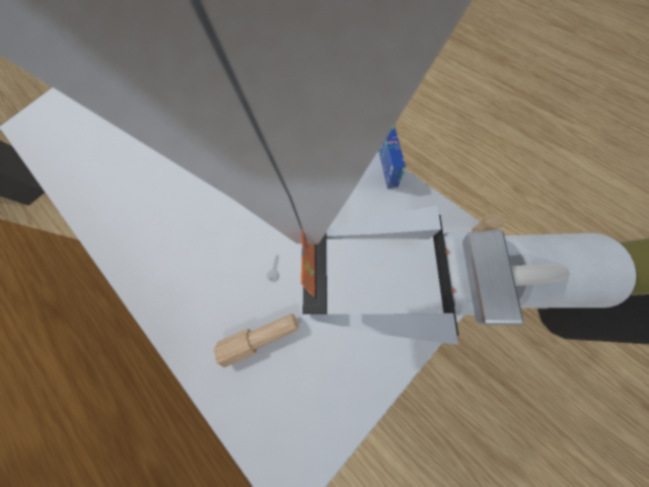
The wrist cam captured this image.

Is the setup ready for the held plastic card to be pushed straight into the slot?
Yes. It's lined up and straight, so guide it straight in.
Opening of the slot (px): [315, 264]
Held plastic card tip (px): [314, 260]
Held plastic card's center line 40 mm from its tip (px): [310, 247]
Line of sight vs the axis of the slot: 11 degrees
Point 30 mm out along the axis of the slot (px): [313, 257]
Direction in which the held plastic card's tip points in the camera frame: [0.02, 0.28, 0.96]
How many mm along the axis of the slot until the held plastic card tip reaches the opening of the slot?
Can't tell exactly from nearly end-on: about 11 to 33 mm. A side view would help.
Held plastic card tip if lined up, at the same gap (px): [314, 260]
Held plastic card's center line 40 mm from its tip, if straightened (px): [310, 247]
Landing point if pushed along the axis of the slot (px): [315, 264]
